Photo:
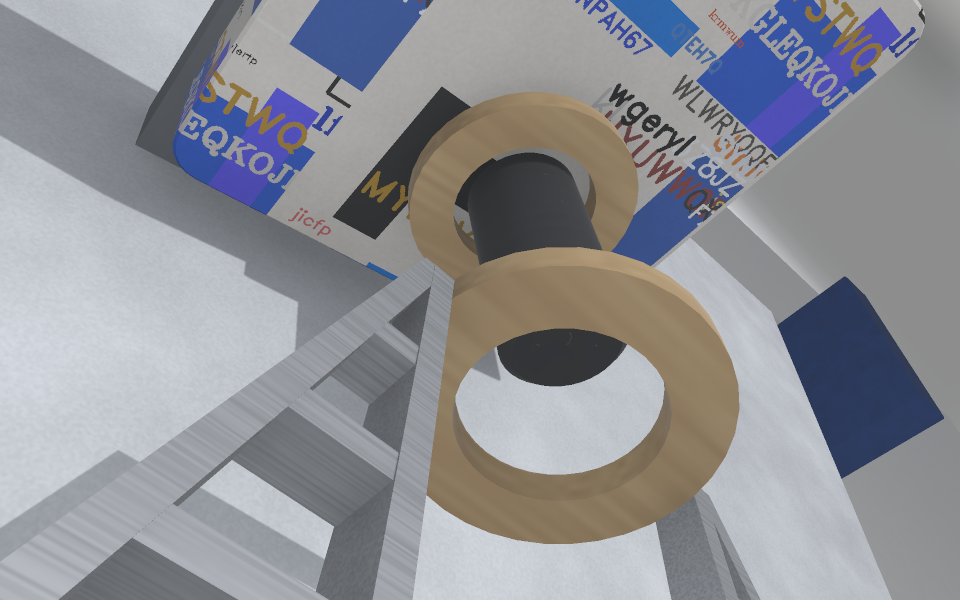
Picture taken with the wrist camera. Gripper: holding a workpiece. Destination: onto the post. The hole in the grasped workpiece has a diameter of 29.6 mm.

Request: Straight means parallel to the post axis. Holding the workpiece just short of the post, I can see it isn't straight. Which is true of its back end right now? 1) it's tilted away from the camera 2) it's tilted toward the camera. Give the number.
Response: 2

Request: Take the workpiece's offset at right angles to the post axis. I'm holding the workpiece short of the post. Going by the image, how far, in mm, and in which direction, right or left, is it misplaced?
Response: 3.3 mm, left

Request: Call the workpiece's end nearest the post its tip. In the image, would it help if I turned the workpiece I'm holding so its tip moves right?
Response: No

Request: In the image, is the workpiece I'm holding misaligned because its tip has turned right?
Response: Yes

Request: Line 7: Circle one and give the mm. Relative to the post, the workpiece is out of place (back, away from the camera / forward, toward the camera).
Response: Forward, toward the camera, 9.6 mm
